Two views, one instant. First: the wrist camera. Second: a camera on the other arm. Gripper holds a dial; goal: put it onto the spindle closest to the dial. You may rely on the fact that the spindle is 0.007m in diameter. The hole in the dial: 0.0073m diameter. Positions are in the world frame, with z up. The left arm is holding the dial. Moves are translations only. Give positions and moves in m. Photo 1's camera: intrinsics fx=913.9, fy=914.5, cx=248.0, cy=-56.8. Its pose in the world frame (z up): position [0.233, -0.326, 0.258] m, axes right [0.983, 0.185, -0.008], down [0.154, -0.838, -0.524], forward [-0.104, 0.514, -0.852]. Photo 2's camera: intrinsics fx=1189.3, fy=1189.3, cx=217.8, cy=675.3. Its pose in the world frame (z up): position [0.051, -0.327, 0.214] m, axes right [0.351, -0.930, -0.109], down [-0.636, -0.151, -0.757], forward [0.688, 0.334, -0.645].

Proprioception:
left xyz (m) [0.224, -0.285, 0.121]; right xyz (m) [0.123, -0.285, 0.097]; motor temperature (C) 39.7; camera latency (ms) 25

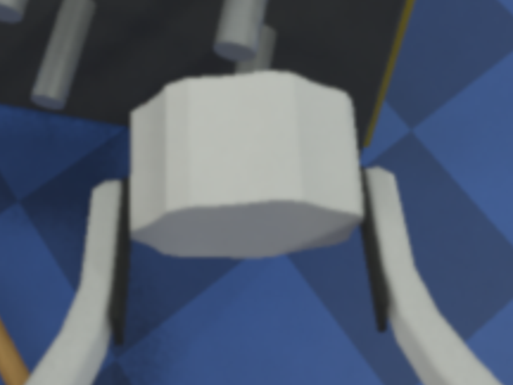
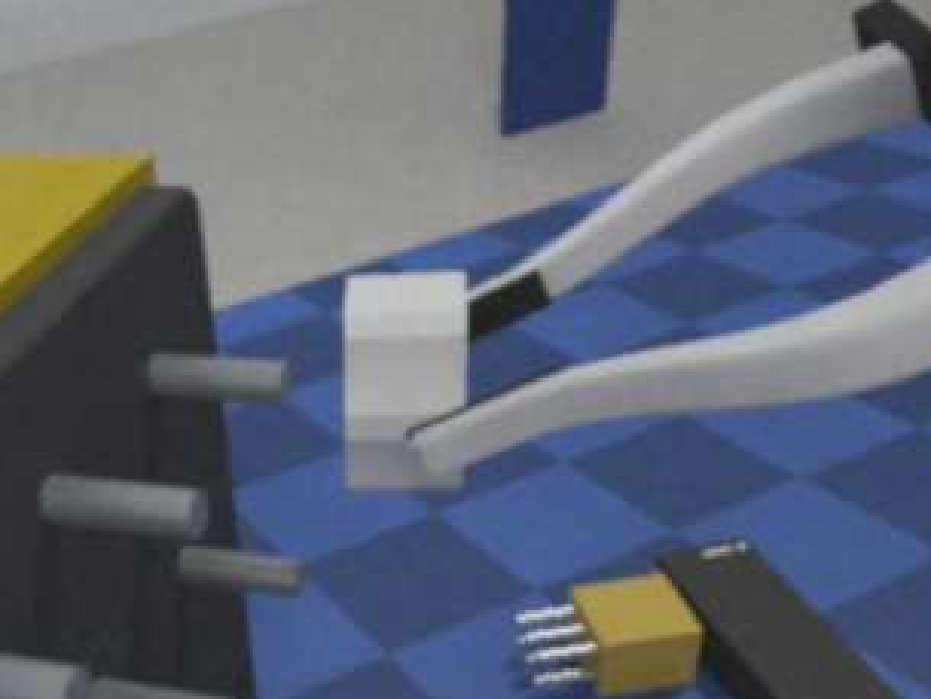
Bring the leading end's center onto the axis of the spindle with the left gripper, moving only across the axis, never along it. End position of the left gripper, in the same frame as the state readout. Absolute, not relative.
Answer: [0.221, -0.285, 0.122]
